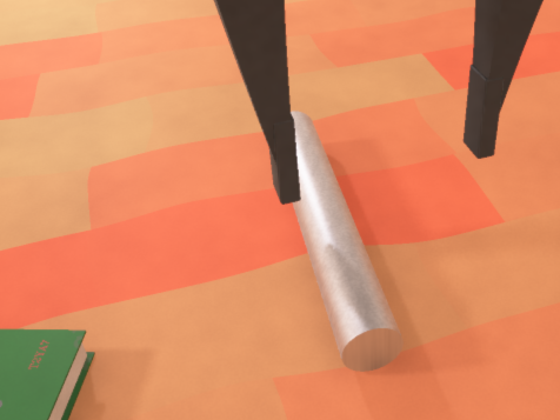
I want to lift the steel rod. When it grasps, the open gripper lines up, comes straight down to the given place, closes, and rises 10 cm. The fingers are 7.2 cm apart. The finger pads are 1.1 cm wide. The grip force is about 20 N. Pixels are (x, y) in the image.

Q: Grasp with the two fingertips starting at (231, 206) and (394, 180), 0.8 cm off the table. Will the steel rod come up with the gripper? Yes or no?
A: Yes
